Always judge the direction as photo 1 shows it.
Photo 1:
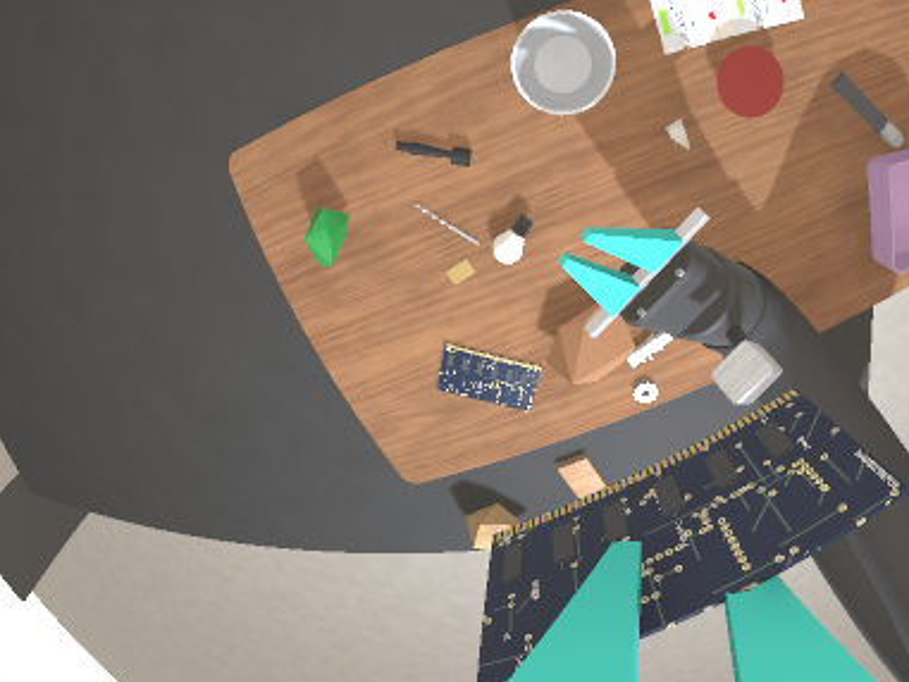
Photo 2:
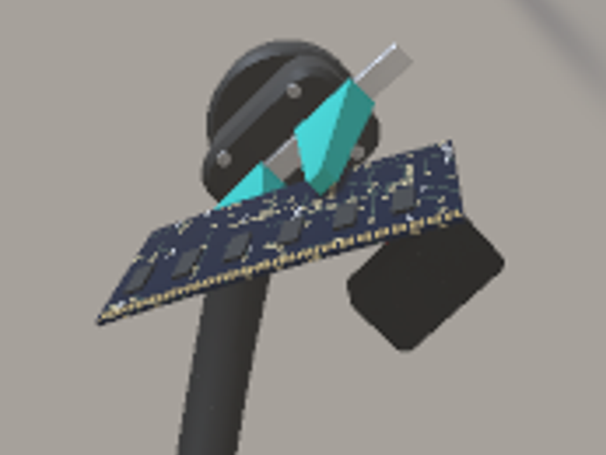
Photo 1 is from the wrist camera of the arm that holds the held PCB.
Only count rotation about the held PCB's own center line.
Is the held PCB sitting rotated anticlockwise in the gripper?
yes

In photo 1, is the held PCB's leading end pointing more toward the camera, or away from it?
away

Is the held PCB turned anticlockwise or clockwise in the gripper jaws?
anticlockwise
